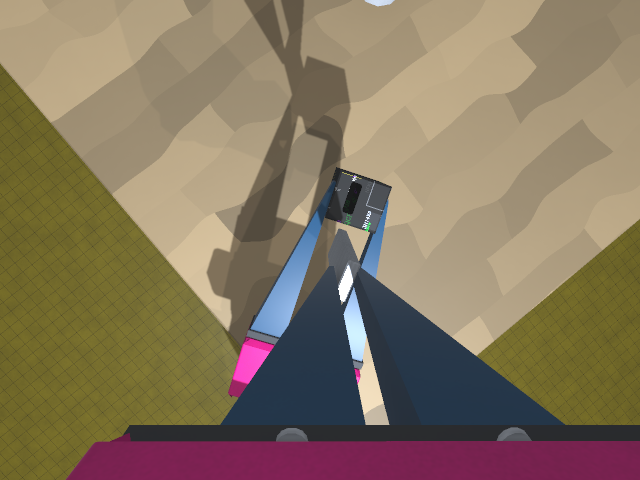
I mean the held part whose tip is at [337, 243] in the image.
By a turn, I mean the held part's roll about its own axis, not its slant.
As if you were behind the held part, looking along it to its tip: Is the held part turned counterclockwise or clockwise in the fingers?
clockwise

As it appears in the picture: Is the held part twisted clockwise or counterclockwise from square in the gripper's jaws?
clockwise
